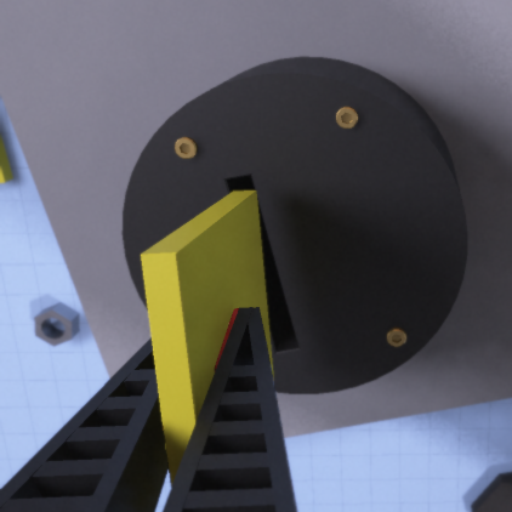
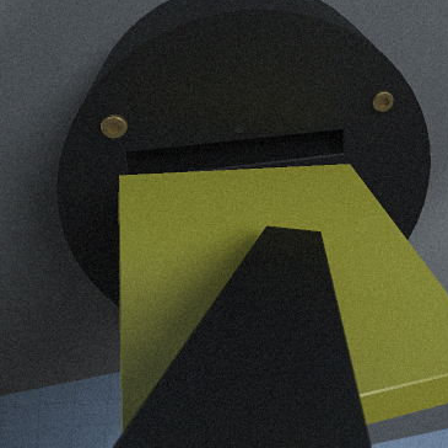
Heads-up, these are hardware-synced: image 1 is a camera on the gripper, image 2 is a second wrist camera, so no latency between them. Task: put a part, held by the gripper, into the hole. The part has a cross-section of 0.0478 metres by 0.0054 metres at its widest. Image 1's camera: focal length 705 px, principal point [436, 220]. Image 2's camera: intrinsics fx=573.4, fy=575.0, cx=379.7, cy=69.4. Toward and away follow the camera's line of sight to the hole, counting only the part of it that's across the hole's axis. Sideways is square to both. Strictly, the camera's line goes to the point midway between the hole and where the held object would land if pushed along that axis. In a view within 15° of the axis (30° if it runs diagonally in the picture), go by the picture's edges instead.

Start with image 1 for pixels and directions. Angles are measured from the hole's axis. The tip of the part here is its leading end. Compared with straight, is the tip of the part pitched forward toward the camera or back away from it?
The tip is pitched back away from the camera.
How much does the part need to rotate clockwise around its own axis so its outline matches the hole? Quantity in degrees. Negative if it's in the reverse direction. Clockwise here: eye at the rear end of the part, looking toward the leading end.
-8.4
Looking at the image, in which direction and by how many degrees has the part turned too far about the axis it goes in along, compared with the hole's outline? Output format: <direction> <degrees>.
clockwise 8.4
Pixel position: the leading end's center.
[254, 289]
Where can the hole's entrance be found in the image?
[264, 268]
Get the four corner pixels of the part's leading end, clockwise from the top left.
[233, 191], [256, 190], [274, 382], [252, 383]
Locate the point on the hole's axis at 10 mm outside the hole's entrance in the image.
[255, 283]
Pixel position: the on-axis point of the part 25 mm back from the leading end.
[229, 325]
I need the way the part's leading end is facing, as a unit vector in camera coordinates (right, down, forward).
[-0.05, -0.20, 0.98]
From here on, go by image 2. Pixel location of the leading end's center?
[243, 180]
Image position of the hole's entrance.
[240, 153]
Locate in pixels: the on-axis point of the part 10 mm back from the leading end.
[252, 205]
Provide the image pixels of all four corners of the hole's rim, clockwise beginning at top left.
[125, 153], [343, 130], [343, 153], [129, 179]
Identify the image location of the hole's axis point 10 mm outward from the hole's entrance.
[243, 173]
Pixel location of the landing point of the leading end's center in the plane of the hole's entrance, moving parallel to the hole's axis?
[239, 154]
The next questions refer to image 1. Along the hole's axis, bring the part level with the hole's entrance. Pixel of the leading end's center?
[264, 269]
